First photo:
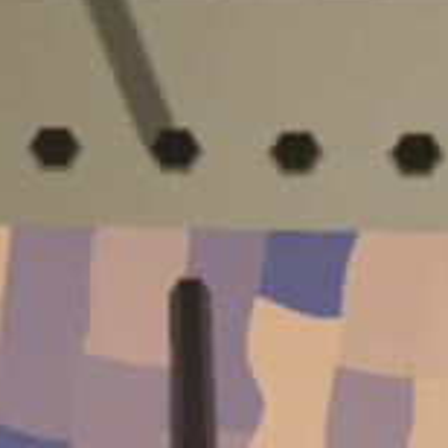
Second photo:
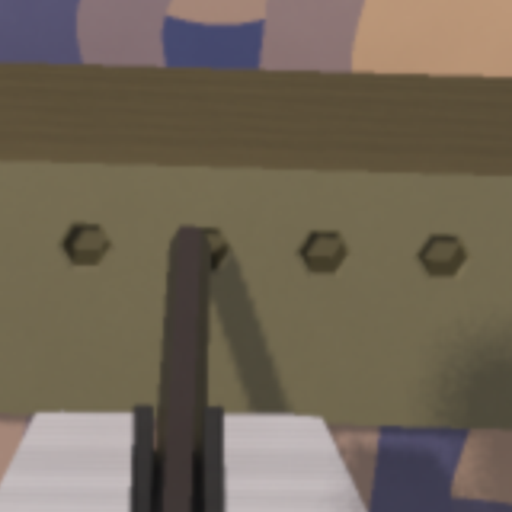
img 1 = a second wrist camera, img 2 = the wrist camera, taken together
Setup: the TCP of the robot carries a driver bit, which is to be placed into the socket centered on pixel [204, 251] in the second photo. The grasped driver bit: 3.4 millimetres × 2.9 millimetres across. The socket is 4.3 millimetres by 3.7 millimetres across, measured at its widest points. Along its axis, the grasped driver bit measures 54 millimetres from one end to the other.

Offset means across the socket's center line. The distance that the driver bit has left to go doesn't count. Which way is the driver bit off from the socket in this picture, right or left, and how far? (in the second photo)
Left, 1.2 mm
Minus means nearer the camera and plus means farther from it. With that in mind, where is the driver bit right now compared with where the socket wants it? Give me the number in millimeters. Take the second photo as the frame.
-5.8 mm
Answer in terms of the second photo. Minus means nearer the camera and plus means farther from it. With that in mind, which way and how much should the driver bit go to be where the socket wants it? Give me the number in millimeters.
+5.8 mm
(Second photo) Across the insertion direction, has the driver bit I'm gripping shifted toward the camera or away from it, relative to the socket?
It has shifted toward the camera.
